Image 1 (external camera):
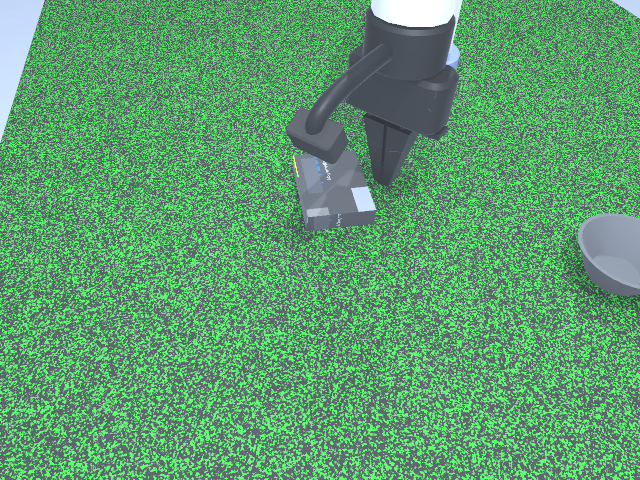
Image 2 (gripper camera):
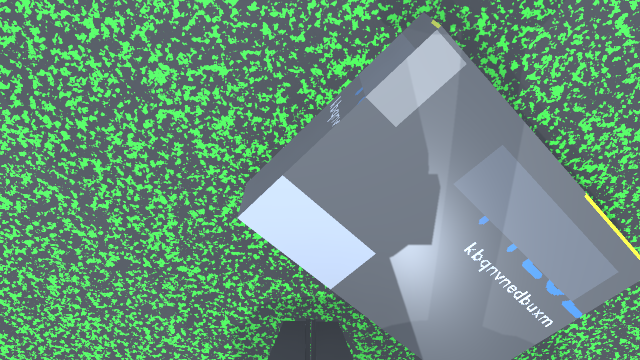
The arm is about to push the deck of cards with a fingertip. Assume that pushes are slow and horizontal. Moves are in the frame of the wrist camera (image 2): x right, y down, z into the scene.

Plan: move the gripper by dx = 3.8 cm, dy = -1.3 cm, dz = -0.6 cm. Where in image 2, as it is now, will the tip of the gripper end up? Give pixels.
(435, 299)

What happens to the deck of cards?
It slides, and turns counterclockwise by about 25° (seen from above).
